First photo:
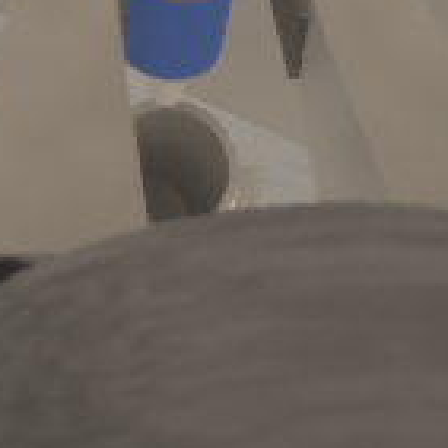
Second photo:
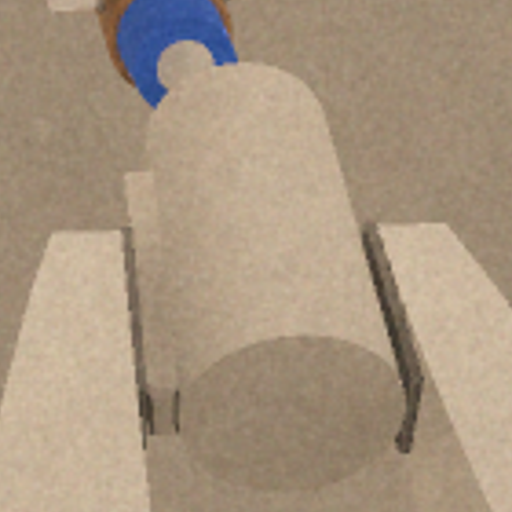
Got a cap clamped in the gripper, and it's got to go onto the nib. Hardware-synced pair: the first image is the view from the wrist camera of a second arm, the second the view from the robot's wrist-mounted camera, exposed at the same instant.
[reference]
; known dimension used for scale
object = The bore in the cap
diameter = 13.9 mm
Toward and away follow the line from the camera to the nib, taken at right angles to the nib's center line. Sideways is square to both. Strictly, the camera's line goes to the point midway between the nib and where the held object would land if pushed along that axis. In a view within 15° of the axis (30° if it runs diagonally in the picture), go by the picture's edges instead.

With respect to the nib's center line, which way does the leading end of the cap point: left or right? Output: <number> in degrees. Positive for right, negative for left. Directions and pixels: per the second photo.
+10
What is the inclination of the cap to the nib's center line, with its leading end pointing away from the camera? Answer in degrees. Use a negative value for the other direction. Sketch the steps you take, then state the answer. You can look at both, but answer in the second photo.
Leading end at [235, 135]
30 mm back along its center line: [283, 374]
If it were straight, that would be at [303, 263]
The difference has a component of 102.2 px away from the camera
At about 12.26 px/mm, that's 102.2 / 12.26 = 8.3 mm
Its rear end leans asin(8.3 / 30) = 16° that way, so its leading end points toward the camera
=> -16
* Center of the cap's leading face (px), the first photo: [171, 166]
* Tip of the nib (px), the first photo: [164, 91]
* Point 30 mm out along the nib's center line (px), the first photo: [151, 240]
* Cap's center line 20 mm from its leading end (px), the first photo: [149, 208]
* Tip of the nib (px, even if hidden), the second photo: [197, 92]
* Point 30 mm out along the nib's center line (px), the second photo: [248, 194]
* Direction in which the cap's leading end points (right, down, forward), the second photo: [-0.03, -0.57, 0.82]
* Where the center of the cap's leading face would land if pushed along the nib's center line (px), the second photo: [212, 91]
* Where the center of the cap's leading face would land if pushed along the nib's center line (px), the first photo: [178, 90]
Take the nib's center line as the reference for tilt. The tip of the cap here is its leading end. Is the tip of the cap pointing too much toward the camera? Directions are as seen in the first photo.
Yes
